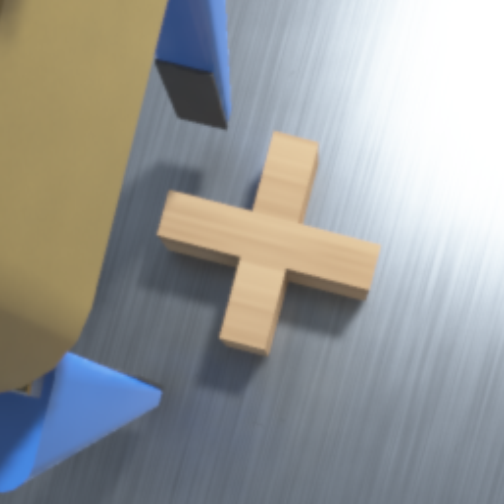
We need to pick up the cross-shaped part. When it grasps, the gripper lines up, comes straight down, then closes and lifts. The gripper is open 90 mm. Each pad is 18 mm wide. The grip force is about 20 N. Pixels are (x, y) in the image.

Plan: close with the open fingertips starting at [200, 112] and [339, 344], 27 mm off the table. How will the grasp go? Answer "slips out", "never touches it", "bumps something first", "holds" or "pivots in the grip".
never touches it
